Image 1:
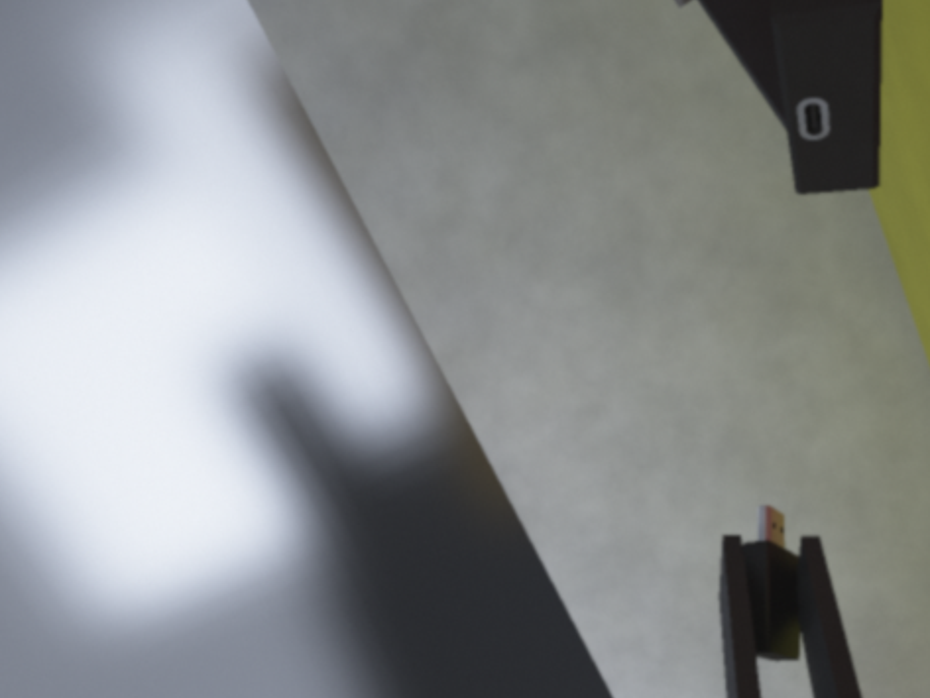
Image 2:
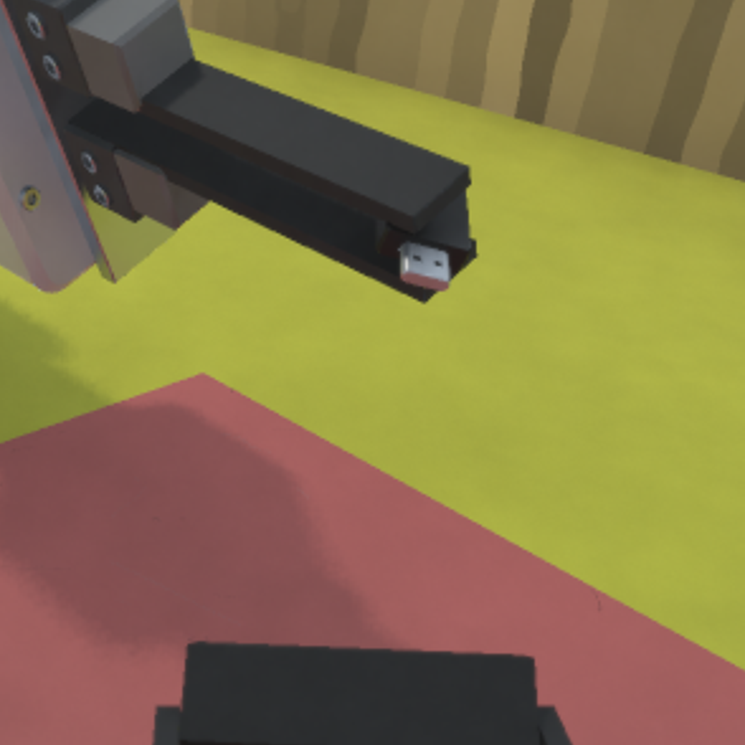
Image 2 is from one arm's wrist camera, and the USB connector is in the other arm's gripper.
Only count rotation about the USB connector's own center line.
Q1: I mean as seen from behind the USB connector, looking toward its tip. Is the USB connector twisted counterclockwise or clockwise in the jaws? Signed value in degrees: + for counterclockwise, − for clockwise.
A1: 29
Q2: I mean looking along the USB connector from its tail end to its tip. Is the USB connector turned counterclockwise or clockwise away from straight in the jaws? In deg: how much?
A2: Counterclockwise, 29°
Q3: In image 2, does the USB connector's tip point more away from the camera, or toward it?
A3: Toward
